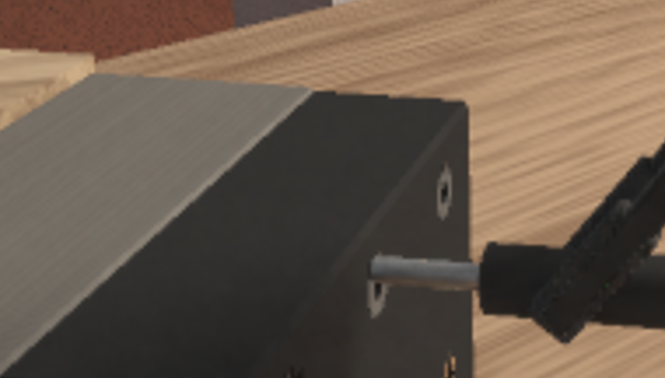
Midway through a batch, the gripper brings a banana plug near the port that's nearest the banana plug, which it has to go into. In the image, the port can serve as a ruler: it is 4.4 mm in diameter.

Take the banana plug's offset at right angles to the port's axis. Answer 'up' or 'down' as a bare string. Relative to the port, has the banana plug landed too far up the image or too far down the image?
up

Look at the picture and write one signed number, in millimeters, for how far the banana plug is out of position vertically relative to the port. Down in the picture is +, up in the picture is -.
-2.4 mm

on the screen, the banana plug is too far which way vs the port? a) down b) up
b

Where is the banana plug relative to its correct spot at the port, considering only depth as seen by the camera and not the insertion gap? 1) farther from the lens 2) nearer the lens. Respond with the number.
2

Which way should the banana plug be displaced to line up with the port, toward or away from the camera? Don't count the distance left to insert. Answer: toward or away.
away

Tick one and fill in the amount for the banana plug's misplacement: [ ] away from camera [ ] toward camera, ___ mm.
Toward camera, 12.4 mm
